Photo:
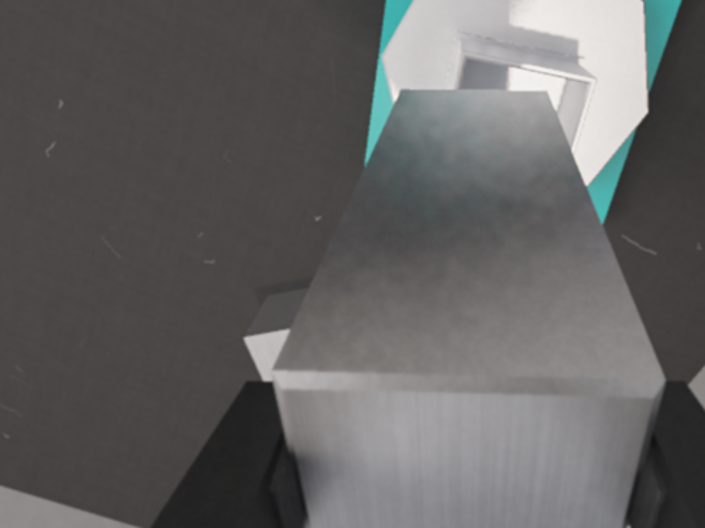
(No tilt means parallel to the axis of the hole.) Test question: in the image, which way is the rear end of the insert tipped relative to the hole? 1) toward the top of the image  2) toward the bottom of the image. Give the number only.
2

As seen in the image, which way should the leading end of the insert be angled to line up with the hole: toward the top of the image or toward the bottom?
bottom

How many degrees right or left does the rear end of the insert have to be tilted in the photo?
2° right.

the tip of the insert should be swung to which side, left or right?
left

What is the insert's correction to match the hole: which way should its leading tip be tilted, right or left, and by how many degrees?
Left, 2 degrees

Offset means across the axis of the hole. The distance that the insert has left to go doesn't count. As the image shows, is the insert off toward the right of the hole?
No

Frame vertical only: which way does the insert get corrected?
Toward the bottom

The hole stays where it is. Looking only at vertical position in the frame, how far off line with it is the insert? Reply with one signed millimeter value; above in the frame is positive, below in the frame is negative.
+4.0 mm

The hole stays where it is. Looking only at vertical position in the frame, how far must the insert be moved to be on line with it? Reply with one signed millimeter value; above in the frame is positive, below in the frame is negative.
-4.0 mm

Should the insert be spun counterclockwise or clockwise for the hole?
Clockwise
